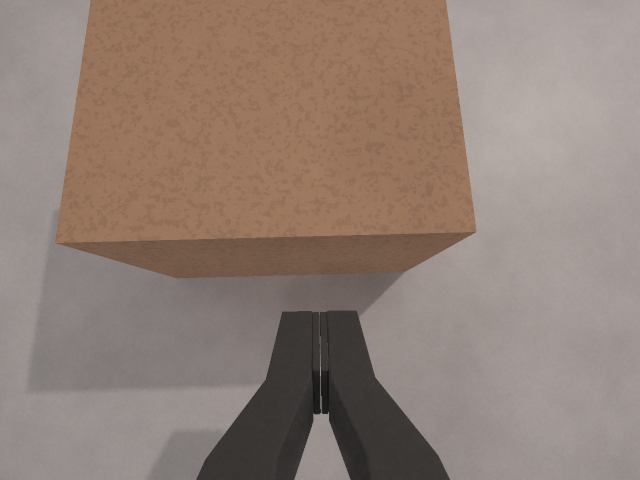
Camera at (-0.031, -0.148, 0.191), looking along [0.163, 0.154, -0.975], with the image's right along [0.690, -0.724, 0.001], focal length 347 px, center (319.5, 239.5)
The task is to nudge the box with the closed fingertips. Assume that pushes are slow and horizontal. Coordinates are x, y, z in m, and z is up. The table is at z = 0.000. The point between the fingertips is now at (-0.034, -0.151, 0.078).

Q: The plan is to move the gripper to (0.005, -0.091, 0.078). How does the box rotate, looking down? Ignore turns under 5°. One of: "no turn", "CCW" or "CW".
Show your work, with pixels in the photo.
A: The push goes from (319, 333) to (274, 131).
In the photo, it goes mostly up.
The center of mass is at (282, 163). Projected to the push's height, it's at (272, 123).
The push's line passes through the center of mass.
Pushing up, through the center of mass, slides it with almost no turn.
Answer: no turn

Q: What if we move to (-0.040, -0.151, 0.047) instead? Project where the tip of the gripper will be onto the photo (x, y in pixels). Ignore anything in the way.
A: (308, 342)

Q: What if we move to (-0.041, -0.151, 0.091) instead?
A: (302, 353)
